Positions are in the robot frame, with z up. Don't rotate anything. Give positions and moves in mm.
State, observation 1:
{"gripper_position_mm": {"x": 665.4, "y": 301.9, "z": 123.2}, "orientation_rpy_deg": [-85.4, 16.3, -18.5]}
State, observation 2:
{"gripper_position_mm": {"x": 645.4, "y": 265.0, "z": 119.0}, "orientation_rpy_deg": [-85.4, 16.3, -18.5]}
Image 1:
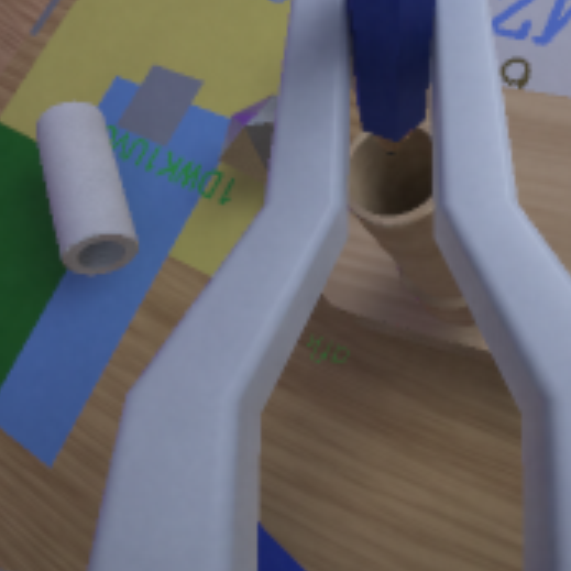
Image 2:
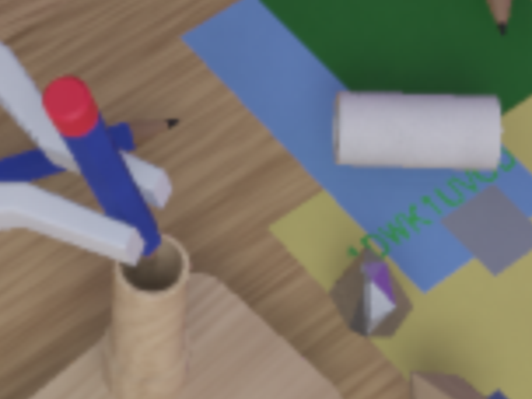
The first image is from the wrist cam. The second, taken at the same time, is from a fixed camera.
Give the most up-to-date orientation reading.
[-85.4, 16.3, -18.5]
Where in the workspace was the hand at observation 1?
{"x": 665.4, "y": 301.9, "z": 123.2}
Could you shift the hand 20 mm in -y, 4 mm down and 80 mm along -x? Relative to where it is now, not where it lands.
{"x": -80.0, "y": -20.0, "z": -4.0}
